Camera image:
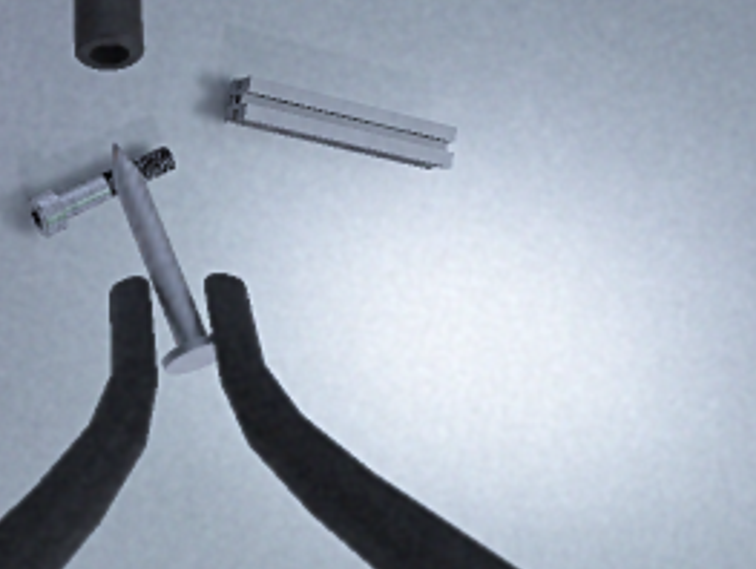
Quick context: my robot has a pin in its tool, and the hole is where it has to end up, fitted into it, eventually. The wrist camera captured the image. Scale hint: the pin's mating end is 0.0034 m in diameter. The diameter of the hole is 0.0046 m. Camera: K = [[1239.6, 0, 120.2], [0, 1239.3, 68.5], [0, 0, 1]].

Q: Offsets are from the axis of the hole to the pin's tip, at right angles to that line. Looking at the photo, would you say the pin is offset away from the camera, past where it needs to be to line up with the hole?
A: Yes
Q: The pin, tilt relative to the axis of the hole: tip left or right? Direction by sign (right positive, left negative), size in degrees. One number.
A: -17.4
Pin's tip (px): x=113, y=143
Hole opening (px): x=109, y=54
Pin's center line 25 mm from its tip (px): x=194, y=346
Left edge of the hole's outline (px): x=89, y=55
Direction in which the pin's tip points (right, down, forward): [-0.33, -0.81, 0.49]
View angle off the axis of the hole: 58.7°
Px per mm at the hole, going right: 8.8
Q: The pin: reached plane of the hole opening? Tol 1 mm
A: No
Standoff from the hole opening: 9.5 mm
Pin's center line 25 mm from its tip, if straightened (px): x=122, y=360
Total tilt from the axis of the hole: 17.4°
